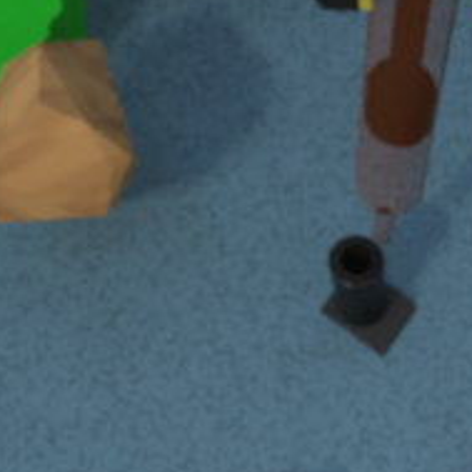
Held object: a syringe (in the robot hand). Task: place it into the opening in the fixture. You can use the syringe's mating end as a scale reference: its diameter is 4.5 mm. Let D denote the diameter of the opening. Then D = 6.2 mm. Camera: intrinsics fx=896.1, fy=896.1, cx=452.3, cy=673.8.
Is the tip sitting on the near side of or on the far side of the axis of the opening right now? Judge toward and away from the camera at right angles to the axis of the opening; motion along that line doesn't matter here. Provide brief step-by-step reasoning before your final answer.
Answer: Tip at [382, 236], opening at [356, 259]
Gap along the axis ≈ 0.4 mm
Pushed straight in, it lands at [382, 237]
Its miss has a component of 19.3 px to the far side
Scale that way ≈ 4.89 px/mm
Offset = 19.3 / 4.89 = 3.9 mm
Answer: Far side

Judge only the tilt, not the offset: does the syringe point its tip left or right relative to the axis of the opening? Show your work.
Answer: Tip at [382, 236]
30 mm back along its center line: [398, 113]
If it were straight, that would be at [371, 125]
The difference has a component of 28.7 px right
At about 6.23 px/mm, that's 28.7 / 6.23 = 4.6 mm
Its rear end leans asin(4.6 / 30) = 9° that way, so its tip points left
Answer: Left

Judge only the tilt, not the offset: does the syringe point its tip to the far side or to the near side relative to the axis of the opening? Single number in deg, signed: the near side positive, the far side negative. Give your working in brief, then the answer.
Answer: Tip at [382, 236]
30 mm back along its center line: [398, 113]
If it were straight, that would be at [371, 125]
The difference has a component of 11.1 px to the far side
At about 5.8 px/mm, that's 11.1 / 5.8 = 1.9 mm
Its rear end leans asin(1.9 / 30) = 4° that way, so its tip points to the near side
Answer: +4

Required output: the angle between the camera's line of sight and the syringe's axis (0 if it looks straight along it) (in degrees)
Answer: 37

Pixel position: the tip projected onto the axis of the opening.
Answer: [355, 258]
